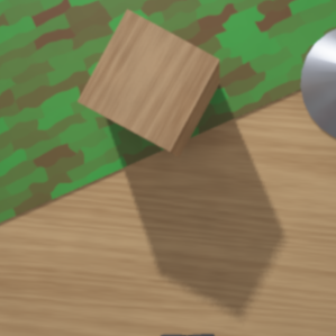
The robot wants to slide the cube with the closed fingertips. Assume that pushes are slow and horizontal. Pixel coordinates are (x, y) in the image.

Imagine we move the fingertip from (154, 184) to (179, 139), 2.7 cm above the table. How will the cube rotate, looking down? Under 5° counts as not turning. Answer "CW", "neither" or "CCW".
CCW
